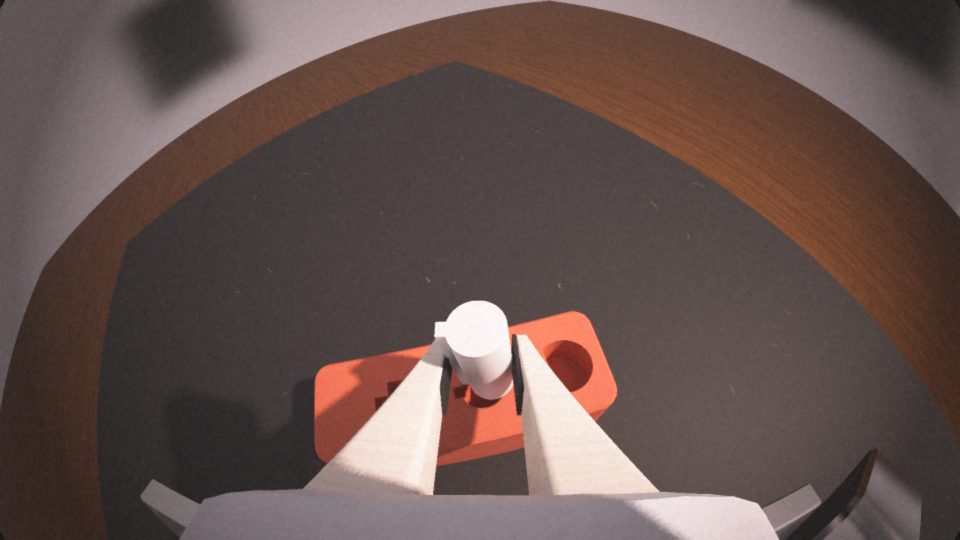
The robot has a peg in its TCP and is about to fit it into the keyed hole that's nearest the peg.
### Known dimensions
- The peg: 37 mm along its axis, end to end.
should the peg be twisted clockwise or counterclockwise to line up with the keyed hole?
counterclockwise
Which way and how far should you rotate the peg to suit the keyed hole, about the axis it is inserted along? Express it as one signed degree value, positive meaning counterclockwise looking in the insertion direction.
+12°
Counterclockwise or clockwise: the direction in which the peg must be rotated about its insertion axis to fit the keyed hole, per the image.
counterclockwise
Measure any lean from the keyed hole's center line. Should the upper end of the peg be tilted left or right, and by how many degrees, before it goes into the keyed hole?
Right, 2 degrees
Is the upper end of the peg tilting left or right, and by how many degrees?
Left, 2 degrees
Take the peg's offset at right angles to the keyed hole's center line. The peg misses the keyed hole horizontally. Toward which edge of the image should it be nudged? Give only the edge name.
left
